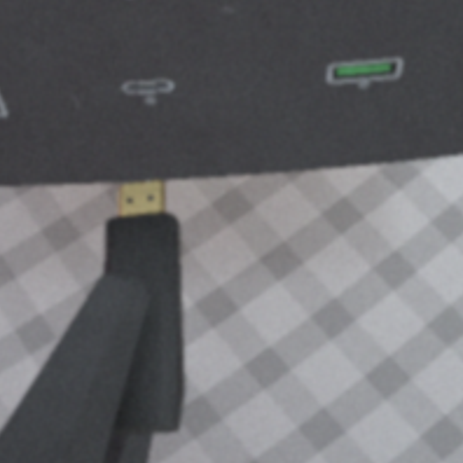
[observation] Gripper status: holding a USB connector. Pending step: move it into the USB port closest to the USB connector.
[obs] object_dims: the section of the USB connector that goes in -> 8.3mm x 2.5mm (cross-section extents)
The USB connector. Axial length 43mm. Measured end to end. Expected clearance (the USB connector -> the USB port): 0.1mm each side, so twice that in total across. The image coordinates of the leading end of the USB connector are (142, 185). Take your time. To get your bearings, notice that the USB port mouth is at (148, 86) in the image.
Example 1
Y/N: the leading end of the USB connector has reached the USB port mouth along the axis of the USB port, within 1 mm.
No
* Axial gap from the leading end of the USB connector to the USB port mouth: 20.1 mm
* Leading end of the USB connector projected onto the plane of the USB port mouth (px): (142, 89)
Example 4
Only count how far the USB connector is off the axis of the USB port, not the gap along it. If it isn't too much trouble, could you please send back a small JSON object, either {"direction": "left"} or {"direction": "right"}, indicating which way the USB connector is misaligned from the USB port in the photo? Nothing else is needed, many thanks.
{"direction": "left"}
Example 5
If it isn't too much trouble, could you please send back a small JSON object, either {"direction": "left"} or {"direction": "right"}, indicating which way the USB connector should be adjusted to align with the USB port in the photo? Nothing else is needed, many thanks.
{"direction": "right"}
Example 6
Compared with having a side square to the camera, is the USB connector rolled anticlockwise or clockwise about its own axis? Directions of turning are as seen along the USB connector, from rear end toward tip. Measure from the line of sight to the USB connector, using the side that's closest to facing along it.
Anticlockwise
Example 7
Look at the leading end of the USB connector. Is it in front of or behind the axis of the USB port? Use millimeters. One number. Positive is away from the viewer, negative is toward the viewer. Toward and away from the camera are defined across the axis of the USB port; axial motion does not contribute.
+0.8
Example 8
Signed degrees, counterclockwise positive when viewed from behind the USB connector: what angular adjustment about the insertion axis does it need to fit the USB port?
-9
